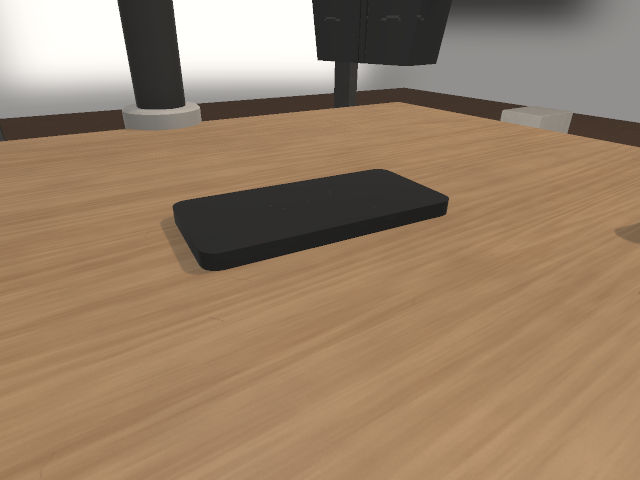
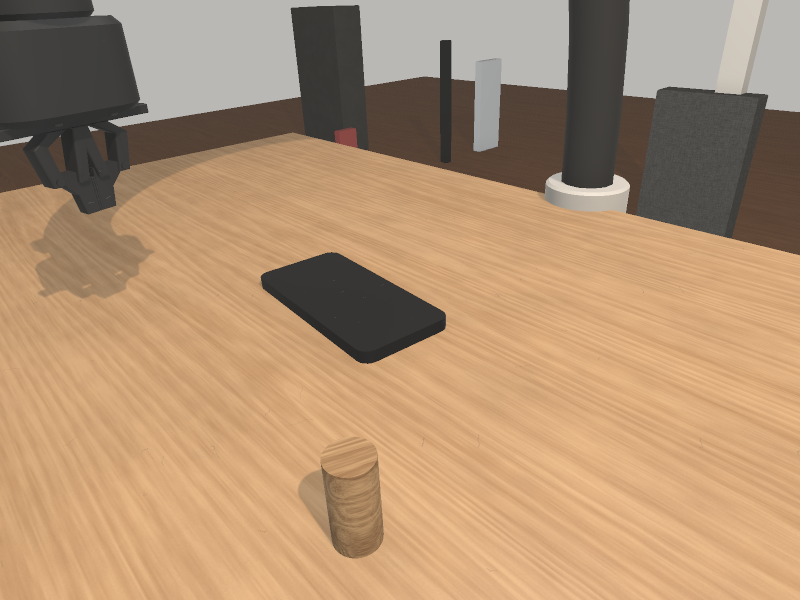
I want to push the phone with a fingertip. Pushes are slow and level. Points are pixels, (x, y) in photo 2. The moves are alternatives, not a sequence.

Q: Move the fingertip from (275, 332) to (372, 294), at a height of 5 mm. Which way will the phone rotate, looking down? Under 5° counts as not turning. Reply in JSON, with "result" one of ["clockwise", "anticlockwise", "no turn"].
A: {"result": "anticlockwise"}

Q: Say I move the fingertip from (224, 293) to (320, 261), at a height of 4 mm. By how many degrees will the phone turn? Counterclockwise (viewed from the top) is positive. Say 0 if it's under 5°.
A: -28

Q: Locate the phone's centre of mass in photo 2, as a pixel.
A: (346, 299)

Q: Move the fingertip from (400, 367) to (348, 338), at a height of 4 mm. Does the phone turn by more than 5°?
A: Yes

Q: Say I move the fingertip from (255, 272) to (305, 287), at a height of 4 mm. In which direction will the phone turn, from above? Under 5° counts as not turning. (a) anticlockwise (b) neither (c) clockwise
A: b

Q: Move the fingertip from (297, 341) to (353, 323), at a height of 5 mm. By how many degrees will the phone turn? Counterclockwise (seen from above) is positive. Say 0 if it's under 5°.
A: 20

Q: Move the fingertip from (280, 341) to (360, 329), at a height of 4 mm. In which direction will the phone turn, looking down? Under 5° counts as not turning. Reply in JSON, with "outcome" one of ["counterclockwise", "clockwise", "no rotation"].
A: {"outcome": "counterclockwise"}

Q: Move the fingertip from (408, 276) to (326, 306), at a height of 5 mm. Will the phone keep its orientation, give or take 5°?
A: Yes

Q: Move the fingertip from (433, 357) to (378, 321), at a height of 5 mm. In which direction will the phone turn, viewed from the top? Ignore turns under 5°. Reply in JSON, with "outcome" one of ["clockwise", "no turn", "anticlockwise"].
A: {"outcome": "no turn"}

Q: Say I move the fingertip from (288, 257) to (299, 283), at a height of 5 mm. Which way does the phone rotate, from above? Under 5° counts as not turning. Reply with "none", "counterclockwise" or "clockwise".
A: counterclockwise

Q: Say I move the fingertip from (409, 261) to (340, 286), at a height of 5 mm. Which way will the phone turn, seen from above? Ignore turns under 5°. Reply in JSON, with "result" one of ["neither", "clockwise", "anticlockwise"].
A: {"result": "anticlockwise"}

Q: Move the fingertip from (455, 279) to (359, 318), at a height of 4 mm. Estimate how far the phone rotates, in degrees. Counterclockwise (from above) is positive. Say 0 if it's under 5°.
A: -33

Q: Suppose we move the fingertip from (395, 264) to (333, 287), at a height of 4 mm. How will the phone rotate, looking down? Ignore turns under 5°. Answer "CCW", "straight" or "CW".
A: CCW
